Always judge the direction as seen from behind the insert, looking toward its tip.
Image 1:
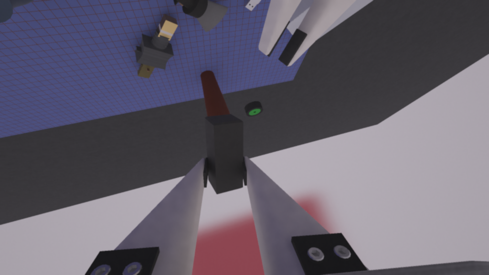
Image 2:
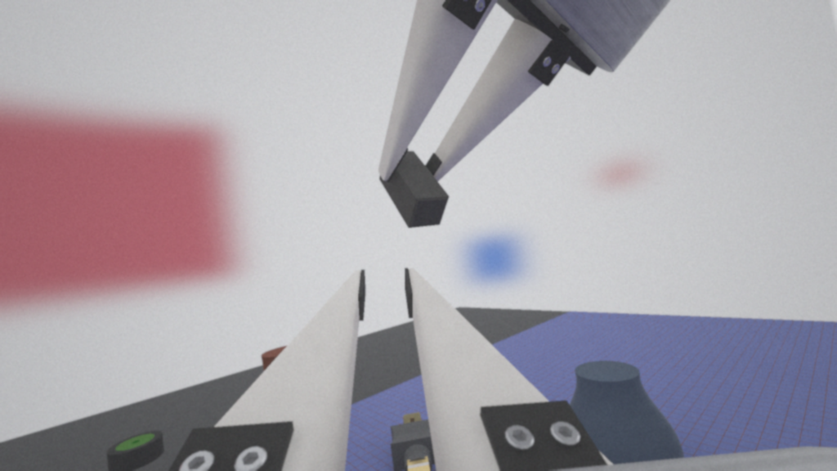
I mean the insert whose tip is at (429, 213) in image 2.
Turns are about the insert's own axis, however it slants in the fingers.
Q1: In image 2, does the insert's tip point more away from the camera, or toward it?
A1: toward

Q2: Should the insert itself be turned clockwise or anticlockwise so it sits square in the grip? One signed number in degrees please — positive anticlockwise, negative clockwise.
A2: +20
